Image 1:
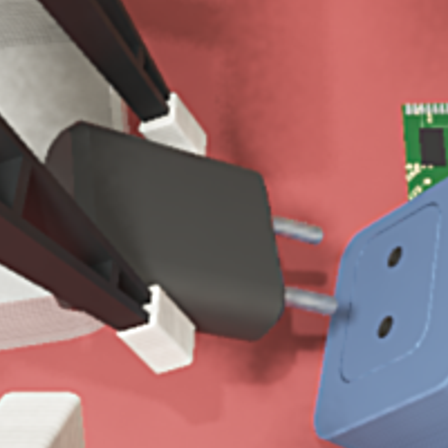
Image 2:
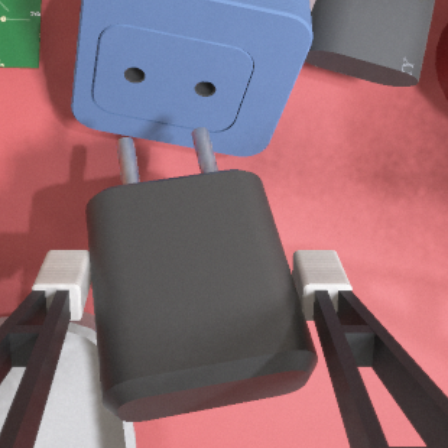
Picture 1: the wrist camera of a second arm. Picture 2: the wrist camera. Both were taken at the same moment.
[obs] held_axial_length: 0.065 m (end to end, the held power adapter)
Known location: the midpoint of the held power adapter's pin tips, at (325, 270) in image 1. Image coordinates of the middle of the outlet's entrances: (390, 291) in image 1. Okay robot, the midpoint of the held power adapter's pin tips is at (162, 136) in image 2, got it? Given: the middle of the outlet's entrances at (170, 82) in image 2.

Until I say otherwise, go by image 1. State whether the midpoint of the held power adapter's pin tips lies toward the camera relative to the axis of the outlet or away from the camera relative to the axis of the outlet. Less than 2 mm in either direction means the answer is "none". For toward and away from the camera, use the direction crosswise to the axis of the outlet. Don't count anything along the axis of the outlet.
Away

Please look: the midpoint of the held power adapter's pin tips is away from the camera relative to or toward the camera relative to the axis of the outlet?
Away

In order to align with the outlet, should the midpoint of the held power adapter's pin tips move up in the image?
Yes

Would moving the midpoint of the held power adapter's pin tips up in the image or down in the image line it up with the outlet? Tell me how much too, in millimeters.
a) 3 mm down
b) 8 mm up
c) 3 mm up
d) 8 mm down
c

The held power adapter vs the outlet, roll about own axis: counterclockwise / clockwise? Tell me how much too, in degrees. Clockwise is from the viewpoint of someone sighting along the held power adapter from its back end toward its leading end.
Counterclockwise, 11°

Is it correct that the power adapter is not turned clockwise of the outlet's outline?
Yes

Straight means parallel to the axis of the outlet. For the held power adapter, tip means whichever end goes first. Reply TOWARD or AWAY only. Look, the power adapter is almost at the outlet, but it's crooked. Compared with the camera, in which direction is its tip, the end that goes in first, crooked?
AWAY

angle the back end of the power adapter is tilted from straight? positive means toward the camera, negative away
+9°
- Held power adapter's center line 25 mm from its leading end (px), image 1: (233, 248)
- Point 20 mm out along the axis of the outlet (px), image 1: (322, 256)
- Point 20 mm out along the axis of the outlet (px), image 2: (162, 137)
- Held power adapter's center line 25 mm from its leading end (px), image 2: (178, 218)
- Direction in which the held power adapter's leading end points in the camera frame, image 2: [-0.18, -0.71, 0.68]
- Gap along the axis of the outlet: 16 mm
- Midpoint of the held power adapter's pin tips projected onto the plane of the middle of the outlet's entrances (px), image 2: (168, 93)
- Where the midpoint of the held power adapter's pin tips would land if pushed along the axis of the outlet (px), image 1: (379, 297)
